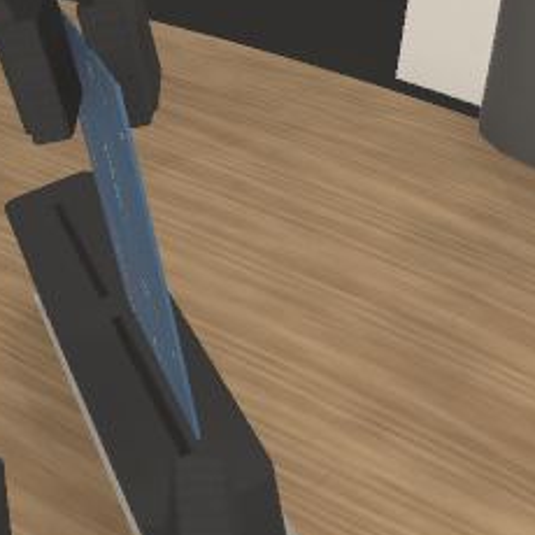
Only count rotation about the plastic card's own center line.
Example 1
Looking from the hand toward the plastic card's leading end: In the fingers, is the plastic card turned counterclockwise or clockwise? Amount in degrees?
21° counterclockwise
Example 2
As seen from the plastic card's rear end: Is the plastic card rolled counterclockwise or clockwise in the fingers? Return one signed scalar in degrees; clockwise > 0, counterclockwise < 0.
-21
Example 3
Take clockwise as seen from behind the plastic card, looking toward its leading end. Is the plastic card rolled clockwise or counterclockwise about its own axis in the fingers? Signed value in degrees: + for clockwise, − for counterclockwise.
-21
